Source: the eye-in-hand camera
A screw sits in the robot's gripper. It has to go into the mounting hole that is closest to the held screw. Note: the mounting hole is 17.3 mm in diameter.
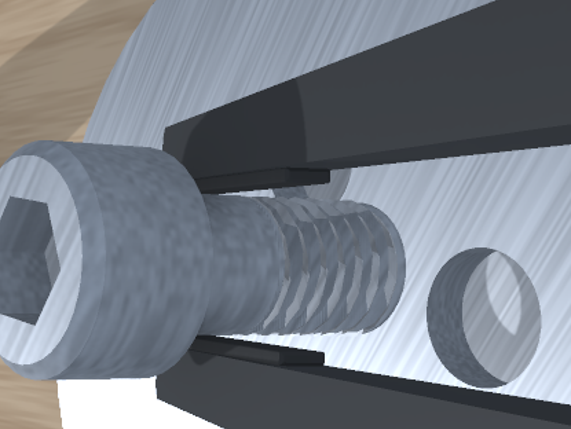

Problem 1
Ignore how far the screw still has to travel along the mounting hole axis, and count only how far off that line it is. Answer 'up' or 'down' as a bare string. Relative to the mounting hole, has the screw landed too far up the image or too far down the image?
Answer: up
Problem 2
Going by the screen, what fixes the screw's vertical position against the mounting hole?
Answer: Bring it lower
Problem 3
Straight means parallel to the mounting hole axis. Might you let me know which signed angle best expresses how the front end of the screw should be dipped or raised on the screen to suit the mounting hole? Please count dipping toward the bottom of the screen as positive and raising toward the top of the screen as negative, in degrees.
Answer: -3°
